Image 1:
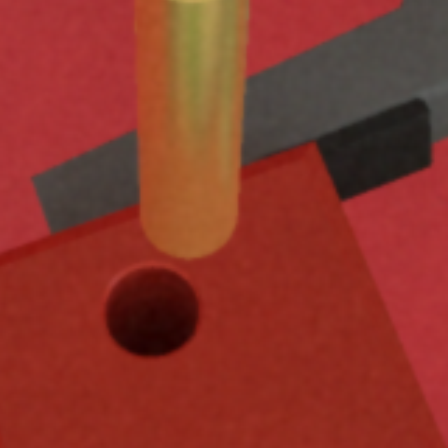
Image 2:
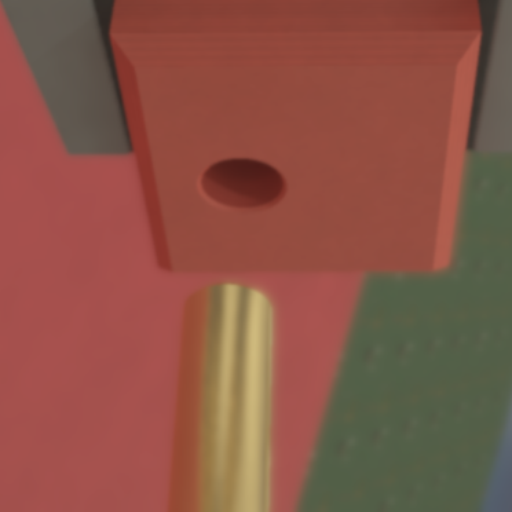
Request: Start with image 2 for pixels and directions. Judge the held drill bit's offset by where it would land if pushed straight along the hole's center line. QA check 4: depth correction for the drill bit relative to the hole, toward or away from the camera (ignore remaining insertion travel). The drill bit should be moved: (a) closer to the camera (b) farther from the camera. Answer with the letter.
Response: b
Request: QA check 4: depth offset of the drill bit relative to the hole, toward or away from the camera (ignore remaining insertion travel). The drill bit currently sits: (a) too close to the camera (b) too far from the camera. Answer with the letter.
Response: a
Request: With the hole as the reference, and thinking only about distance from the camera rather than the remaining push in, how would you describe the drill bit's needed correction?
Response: Further from the camera
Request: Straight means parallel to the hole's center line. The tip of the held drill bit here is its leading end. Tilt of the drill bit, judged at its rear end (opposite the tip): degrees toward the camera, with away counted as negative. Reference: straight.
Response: 1.9°
